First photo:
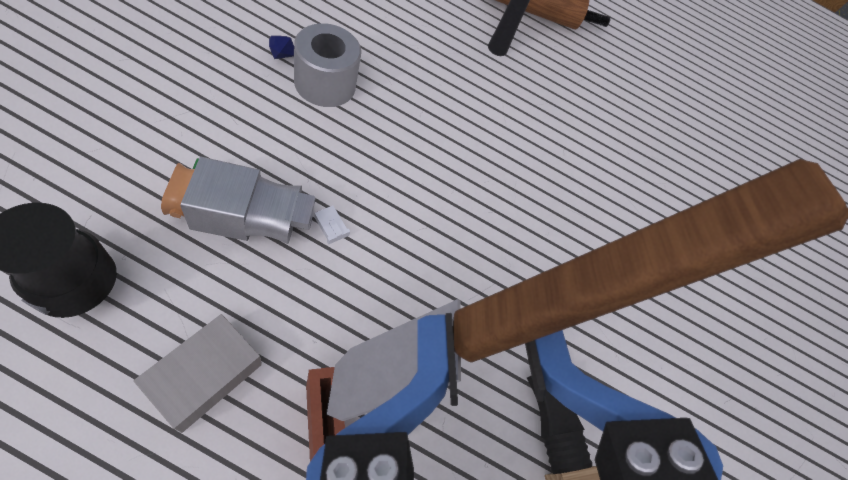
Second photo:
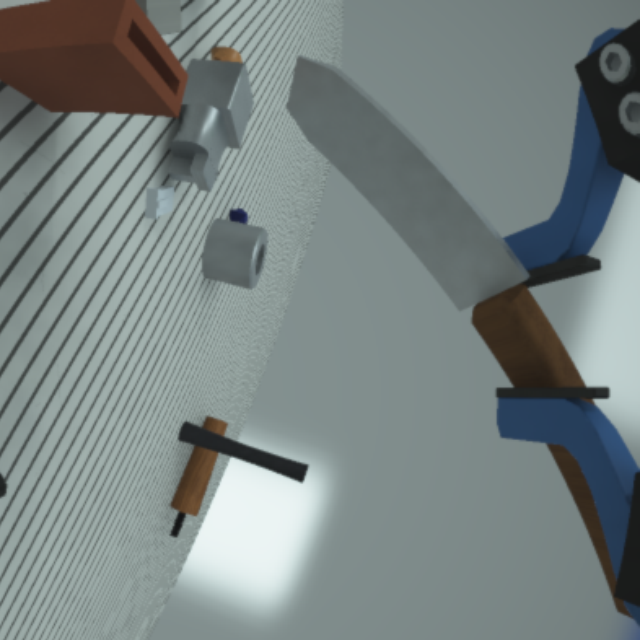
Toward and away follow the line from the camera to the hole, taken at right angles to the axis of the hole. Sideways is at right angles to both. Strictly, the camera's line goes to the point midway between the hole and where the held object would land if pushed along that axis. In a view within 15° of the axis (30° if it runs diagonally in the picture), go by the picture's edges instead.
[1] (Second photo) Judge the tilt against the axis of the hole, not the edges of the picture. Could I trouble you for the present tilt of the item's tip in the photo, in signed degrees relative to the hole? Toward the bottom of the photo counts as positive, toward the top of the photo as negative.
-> -31°

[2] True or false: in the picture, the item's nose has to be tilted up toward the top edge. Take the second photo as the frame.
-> False

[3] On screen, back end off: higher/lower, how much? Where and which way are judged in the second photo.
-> Lower, 31°

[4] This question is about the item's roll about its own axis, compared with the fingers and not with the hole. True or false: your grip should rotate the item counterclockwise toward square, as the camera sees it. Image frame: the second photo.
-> True

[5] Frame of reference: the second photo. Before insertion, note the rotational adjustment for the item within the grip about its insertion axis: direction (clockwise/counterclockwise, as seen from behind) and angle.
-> Counterclockwise, 6°

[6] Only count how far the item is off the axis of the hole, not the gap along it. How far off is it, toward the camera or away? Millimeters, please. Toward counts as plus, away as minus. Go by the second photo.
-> -4.2 mm

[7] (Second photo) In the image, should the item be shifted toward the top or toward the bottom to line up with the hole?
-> Toward the top

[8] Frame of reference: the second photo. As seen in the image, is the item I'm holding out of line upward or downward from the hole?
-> downward

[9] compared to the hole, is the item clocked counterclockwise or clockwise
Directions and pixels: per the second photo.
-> clockwise

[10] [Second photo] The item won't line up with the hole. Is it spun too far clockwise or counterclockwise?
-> It's spun 18° too far clockwise.

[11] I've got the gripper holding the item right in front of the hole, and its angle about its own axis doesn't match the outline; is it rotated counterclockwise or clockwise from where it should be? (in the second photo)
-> It's rotated 18° clockwise from where it should be.
